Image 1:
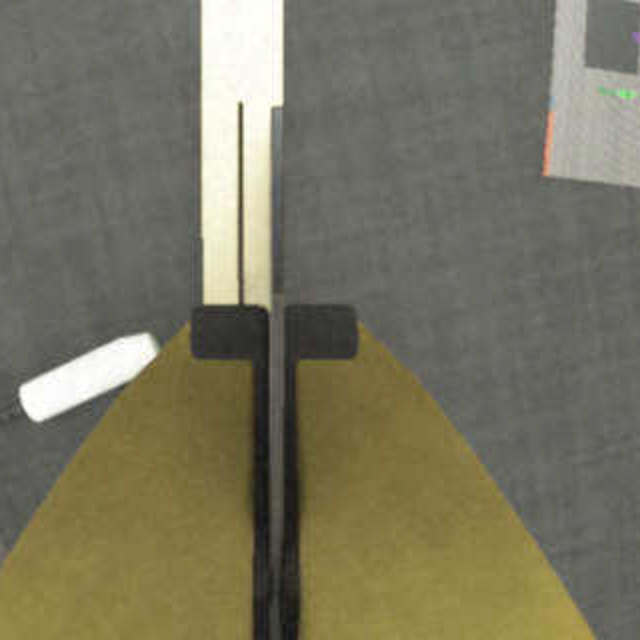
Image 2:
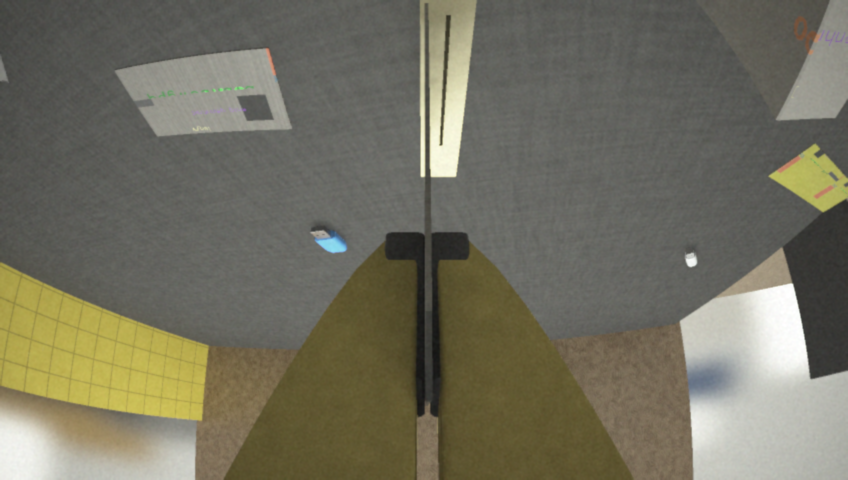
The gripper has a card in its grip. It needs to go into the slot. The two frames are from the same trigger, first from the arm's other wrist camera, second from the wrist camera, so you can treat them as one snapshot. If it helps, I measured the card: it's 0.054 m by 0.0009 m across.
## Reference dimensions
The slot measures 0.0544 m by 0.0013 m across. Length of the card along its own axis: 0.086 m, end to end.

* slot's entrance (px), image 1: (240, 255)
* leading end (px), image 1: (271, 277)
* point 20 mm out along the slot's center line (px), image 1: (236, 275)
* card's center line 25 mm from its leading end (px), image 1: (272, 307)
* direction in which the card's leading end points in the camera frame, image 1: [0.00, -0.23, 0.97]
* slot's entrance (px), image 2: (444, 90)
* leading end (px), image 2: (426, 81)
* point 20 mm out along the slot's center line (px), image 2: (446, 141)
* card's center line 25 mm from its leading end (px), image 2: (426, 147)
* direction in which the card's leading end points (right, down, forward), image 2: [0.00, -0.91, 0.42]
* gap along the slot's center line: 0.2 mm
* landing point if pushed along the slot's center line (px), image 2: (426, 80)
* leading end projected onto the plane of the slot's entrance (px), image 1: (271, 277)
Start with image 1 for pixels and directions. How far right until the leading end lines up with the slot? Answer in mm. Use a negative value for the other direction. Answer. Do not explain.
-5.4
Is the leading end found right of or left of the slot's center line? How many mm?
5.4 mm right
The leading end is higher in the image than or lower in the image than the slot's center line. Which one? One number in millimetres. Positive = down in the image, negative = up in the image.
4.0
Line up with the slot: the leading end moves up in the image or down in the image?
up
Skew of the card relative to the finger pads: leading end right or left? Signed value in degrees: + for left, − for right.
0
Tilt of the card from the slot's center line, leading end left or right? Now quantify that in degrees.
0 degrees
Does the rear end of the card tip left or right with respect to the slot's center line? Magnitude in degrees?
0 degrees
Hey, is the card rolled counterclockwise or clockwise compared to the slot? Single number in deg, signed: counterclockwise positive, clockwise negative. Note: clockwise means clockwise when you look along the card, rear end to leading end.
0
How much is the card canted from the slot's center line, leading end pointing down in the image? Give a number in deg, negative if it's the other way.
0
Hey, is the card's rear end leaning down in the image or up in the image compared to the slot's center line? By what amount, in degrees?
0 degrees
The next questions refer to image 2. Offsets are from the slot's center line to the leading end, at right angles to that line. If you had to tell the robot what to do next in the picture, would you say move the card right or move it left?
I'd say move it right.
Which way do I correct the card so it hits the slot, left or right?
right
